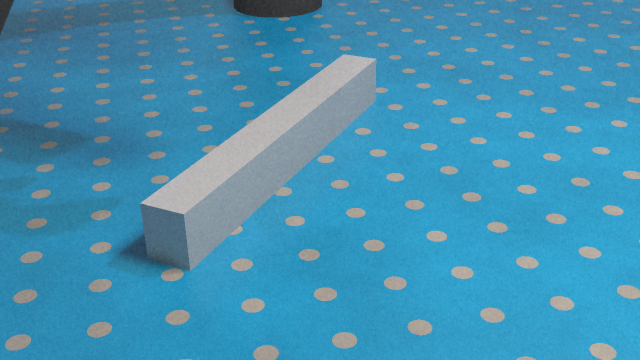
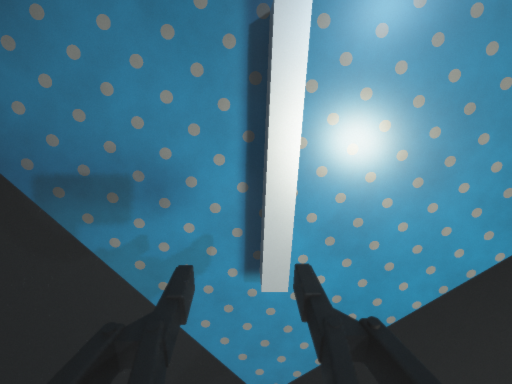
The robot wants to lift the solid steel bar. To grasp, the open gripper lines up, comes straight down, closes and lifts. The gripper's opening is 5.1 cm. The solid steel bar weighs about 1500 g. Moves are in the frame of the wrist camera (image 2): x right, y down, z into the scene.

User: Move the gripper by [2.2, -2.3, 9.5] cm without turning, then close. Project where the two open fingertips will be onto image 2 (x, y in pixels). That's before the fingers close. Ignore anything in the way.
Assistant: [244, 215] and [303, 215]

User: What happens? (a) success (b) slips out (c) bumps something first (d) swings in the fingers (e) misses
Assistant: d

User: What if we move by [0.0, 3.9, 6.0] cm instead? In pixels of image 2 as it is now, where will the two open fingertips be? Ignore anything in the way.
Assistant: [213, 303] and [282, 302]

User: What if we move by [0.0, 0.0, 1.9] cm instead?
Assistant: [202, 266] and [288, 265]

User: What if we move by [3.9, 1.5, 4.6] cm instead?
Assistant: [266, 277] and [339, 275]

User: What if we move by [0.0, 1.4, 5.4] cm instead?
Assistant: [212, 273] and [282, 271]

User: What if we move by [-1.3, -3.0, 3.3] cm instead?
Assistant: [186, 213] and [266, 213]

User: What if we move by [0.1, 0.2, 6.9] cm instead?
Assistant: [216, 251] and [282, 250]

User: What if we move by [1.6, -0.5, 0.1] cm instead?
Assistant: [225, 266] and [322, 265]

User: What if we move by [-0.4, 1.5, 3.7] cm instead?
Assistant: [202, 283] and [280, 281]
